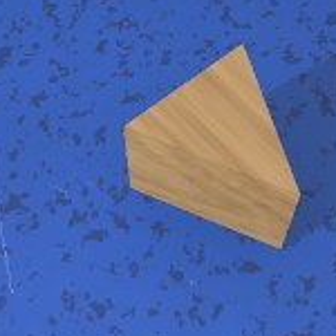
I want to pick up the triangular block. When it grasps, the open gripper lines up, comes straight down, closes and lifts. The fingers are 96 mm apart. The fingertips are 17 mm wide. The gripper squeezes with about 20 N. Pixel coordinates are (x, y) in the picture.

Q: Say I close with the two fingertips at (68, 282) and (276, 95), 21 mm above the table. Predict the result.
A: It's held firmly, and lifts cleanly.
